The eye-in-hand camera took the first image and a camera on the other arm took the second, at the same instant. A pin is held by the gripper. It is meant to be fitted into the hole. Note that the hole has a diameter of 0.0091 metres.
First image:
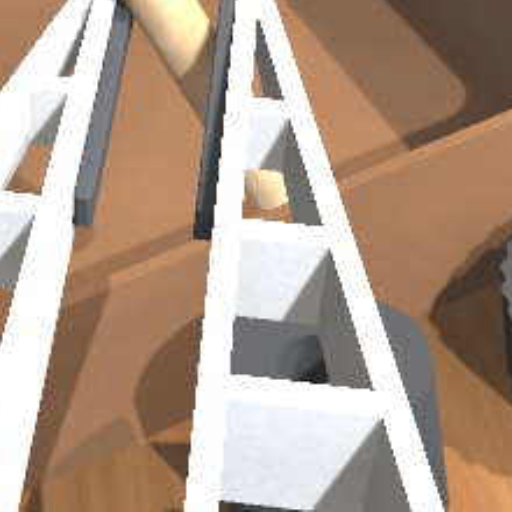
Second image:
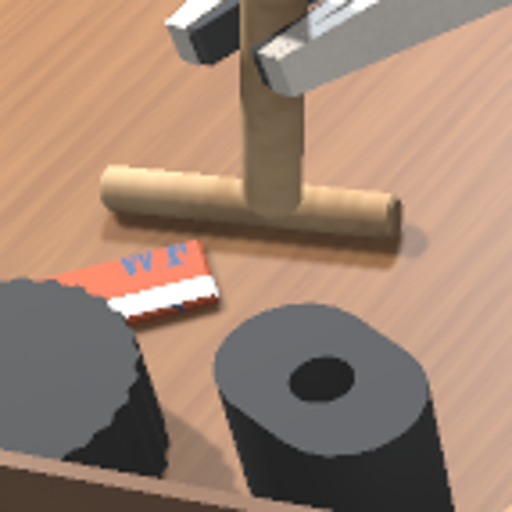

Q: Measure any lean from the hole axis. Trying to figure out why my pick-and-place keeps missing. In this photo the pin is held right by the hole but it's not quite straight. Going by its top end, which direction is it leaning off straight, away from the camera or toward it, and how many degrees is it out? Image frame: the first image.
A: Away from the camera, 2.2°

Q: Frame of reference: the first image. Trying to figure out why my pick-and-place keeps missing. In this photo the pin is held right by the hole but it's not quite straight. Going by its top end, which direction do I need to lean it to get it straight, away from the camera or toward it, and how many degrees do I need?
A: Toward the camera, 2.2°

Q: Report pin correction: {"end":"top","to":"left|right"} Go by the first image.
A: {"end":"top","to":"right"}
